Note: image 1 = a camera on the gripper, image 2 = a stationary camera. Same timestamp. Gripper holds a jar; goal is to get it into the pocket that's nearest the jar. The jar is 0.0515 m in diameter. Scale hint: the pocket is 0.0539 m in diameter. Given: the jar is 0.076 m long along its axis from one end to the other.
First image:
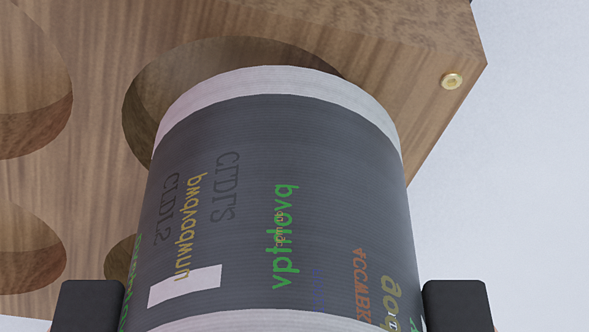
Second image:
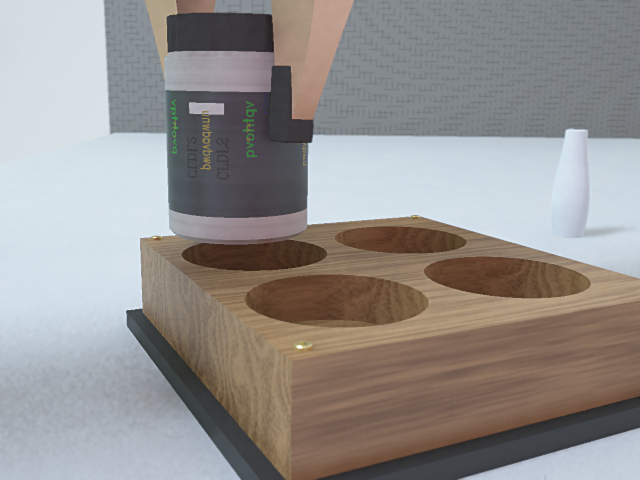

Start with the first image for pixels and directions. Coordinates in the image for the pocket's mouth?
(244, 133)

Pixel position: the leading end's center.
(278, 152)

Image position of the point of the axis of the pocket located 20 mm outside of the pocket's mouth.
(239, 203)

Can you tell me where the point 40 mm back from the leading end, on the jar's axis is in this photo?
(273, 322)

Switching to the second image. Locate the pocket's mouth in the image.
(255, 252)

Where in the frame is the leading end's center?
(238, 230)

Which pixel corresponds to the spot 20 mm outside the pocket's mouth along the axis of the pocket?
(254, 199)

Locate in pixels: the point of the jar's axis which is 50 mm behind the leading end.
(237, 95)

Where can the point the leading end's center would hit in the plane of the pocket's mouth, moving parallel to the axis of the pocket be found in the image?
(239, 249)

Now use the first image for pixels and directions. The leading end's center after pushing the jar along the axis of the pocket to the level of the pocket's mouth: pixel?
(278, 127)

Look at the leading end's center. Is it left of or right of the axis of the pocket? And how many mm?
Right, 7.6 mm

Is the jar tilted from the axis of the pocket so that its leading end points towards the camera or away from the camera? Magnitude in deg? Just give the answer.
0°

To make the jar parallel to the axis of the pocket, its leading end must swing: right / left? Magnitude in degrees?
0°

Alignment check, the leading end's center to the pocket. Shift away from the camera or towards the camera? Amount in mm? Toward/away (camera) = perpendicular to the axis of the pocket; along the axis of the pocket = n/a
Away, 2.2 mm

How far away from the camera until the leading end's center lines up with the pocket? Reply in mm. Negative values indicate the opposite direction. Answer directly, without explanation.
2.2
